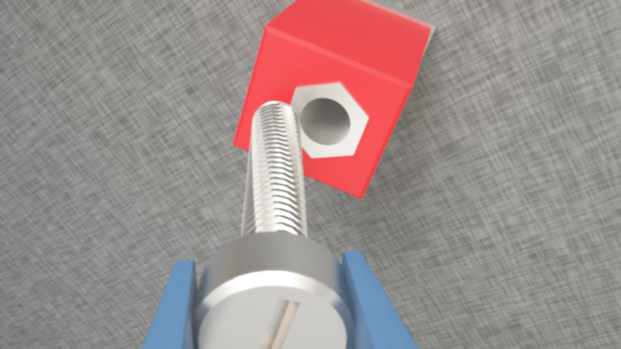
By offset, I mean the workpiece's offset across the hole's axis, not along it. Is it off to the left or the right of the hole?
left
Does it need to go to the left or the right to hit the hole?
right
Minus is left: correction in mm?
16 mm
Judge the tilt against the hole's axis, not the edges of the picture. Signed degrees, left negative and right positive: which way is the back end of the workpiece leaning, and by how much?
+18°
